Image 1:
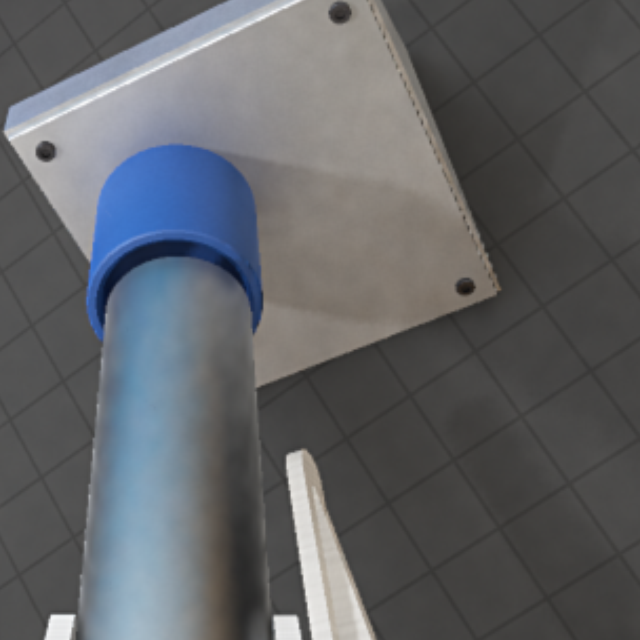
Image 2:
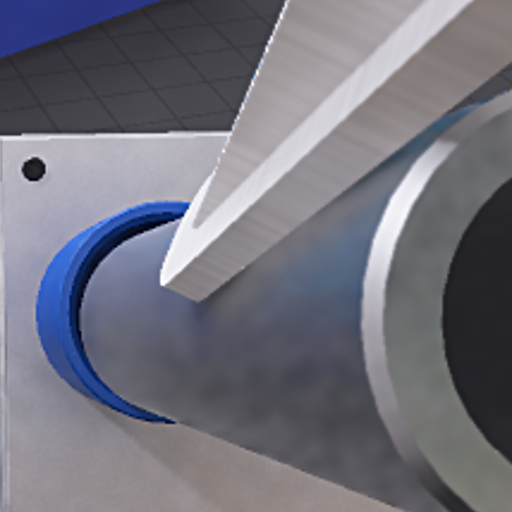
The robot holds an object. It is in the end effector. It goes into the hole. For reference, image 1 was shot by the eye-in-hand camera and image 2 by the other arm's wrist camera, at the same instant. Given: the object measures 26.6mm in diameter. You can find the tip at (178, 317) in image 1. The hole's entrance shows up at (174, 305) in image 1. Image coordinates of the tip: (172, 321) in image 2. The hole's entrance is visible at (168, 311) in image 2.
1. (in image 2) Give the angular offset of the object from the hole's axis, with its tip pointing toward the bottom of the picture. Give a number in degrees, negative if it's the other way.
0
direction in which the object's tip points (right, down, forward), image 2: [-0.04, 0.02, 1.00]
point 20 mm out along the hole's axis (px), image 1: (173, 373)
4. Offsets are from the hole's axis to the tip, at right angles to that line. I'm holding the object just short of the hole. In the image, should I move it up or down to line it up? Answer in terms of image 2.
up
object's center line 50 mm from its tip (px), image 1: (175, 510)
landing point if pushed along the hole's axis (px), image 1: (178, 310)
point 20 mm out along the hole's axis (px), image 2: (199, 310)
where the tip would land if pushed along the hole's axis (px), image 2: (169, 320)
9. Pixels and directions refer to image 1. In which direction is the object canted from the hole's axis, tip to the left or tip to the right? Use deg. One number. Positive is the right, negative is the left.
0
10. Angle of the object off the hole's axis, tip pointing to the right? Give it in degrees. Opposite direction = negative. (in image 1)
0
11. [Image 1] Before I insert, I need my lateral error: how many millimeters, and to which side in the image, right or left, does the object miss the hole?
0.7 mm, right
